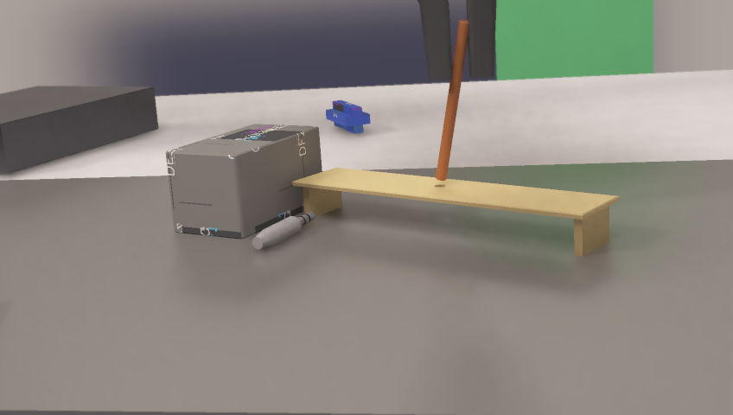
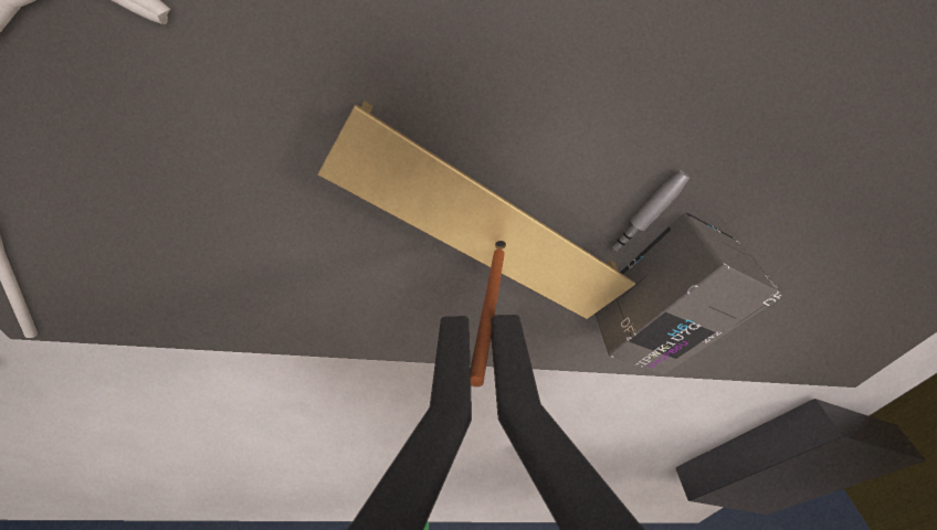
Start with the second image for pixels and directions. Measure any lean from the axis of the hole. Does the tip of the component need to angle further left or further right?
Further left
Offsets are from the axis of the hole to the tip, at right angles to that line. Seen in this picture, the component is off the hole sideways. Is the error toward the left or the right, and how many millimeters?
Toward the left, 0.8 mm
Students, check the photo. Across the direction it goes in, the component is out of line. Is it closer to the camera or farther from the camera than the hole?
Farther
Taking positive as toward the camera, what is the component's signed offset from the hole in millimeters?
-2.0 mm
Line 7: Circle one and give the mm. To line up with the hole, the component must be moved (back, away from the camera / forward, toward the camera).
Forward, toward the camera, 2.0 mm
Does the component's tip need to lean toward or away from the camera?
It needs to lean toward the camera.
